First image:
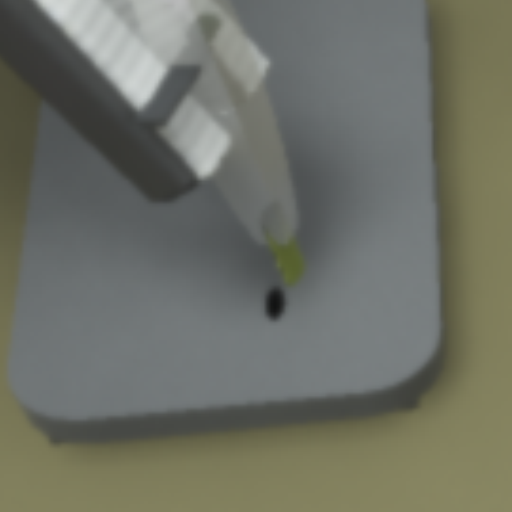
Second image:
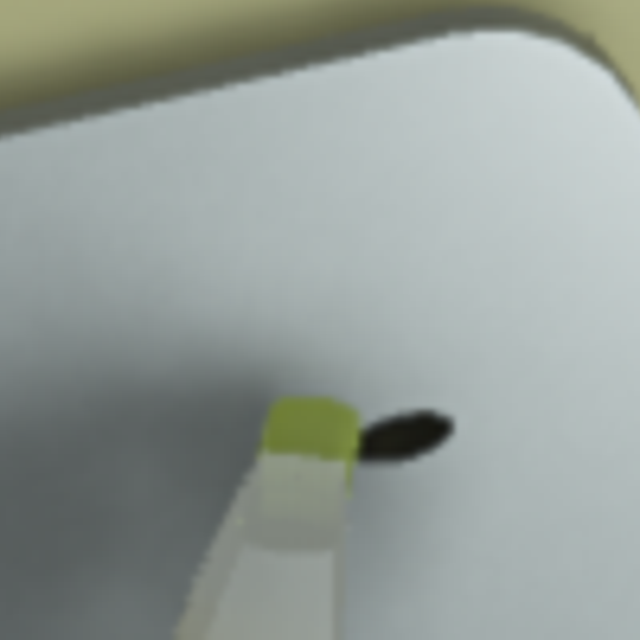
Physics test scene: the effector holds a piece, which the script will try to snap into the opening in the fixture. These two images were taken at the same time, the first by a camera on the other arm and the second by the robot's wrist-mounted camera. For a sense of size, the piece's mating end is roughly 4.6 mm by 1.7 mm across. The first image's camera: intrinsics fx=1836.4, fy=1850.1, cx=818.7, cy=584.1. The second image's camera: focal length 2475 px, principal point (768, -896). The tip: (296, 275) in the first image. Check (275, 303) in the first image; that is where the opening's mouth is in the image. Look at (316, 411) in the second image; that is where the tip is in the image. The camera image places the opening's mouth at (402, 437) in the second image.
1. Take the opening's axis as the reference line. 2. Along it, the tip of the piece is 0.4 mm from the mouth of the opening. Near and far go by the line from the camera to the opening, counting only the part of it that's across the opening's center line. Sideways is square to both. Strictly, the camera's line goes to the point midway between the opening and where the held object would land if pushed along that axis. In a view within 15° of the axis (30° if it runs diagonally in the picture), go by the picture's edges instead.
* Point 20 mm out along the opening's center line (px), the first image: (234, 173)
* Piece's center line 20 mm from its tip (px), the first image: (234, 130)
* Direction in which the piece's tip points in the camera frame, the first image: [0.13, 0.66, 0.74]
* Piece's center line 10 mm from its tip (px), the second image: (285, 551)
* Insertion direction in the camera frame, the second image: [-0.16, 0.05, 0.99]
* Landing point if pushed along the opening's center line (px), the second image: (316, 407)
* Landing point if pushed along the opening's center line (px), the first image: (297, 277)

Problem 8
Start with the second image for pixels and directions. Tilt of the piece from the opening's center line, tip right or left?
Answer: Right

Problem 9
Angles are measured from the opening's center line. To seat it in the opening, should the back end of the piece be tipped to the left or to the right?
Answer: right

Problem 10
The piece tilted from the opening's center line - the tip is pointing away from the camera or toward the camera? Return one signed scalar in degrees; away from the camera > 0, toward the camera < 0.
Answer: -9

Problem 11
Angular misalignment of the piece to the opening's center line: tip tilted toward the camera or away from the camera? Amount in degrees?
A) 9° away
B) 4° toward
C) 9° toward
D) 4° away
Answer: C

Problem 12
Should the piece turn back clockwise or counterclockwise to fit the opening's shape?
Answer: counterclockwise

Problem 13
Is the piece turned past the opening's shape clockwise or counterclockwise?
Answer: clockwise

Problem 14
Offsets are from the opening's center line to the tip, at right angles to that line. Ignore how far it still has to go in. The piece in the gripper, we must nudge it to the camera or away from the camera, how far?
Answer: Away from the camera, 2 mm.

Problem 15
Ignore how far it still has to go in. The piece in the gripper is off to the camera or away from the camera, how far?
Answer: To the camera, 2 mm.

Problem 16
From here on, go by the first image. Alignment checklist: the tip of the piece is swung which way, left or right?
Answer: right

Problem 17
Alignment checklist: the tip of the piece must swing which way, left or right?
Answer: left

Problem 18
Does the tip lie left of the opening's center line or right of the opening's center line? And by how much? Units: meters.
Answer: 0.003 m right

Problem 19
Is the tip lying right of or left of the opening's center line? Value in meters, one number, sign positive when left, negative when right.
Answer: -0.003
